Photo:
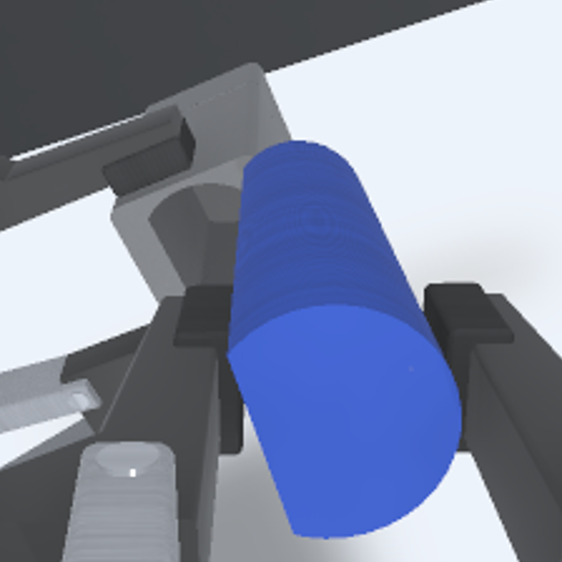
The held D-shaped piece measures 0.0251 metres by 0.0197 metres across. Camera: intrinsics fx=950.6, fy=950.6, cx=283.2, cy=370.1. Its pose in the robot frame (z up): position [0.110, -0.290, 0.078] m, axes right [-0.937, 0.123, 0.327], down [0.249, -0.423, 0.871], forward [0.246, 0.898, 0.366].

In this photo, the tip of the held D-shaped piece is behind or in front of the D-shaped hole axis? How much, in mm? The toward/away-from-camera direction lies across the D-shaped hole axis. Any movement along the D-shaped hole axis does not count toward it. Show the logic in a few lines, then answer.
Tip at (297, 209), D-shaped hole at (213, 250)
Gap along the axis ≈ 8.5 mm
Pushed straight in, it lands at (296, 190)
Its miss has a component of 63.5 px toward the viewer
Scale that way ≈ 4.67 px/mm
Offset = 63.5 / 4.67 = 13.6 mm
Answer: In front, 13.6 mm

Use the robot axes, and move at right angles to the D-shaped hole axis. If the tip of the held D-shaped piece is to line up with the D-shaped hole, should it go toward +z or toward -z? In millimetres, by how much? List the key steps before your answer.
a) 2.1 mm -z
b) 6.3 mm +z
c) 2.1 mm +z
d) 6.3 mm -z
Move to the right ≈ -16.0 mm, along [-0.92, 0.14, 0.38]
Move away from the viewer ≈ 13.6 mm, along [0.39, 0.14, 0.91]
z: -16.0 × 0.38 + 13.6 × 0.91 = 6.3 mm
Answer: b

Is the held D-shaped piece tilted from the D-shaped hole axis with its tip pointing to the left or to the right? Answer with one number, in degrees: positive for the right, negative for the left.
0

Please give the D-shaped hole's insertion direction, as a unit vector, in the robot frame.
[0.07, 0.98, -0.18]

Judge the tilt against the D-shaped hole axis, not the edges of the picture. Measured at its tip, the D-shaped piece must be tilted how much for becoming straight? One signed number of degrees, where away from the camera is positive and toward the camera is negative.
-11°

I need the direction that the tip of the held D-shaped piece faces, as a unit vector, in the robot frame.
[0.15, 0.99, -0.01]

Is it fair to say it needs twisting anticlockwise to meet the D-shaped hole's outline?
Yes

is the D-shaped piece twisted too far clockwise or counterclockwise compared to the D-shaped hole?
clockwise
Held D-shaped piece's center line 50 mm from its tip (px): (310, 292)
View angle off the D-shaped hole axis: 27°
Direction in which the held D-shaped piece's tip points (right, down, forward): [-0.02, -0.39, 0.92]
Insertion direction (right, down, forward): [-0.01, -0.55, 0.83]
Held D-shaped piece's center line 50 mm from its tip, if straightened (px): (305, 354)
